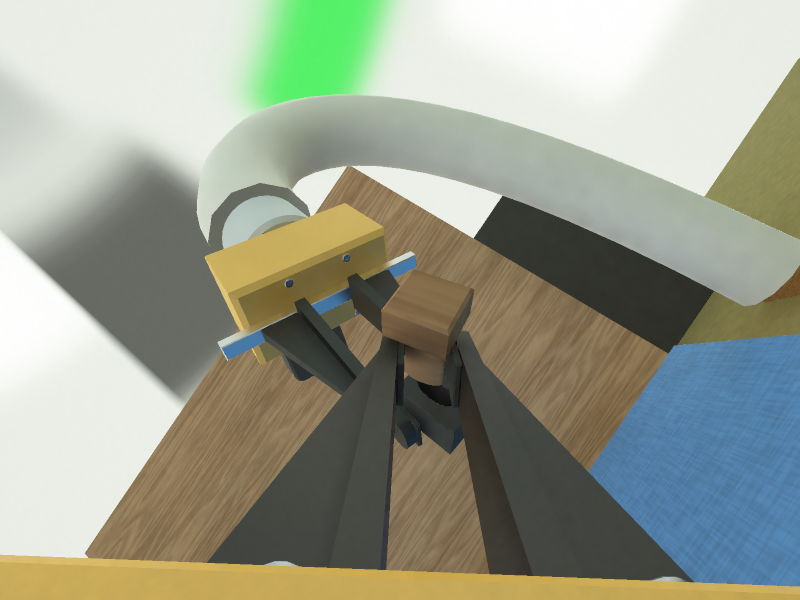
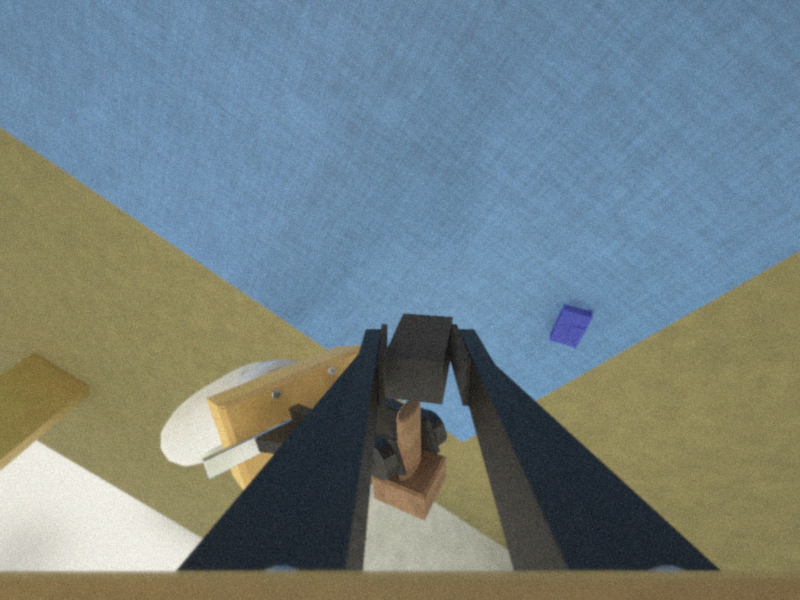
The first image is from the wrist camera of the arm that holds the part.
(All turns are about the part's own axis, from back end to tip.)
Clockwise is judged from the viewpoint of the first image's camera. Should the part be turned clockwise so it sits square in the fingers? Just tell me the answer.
no
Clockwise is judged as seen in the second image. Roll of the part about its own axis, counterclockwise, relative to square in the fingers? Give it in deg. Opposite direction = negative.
25
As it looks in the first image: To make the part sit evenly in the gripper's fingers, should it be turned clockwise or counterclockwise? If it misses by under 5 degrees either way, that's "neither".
counterclockwise
